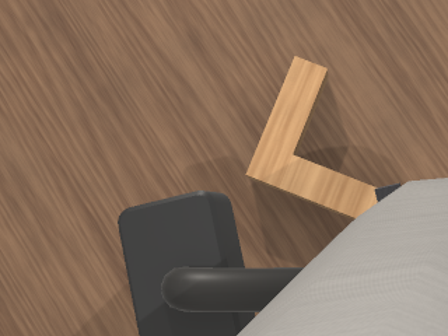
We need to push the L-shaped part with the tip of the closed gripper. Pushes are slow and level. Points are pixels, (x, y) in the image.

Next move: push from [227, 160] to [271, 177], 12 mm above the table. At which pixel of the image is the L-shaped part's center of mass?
[312, 157]

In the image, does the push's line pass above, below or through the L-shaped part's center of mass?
Below it

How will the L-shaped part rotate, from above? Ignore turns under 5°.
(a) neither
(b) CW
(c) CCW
c
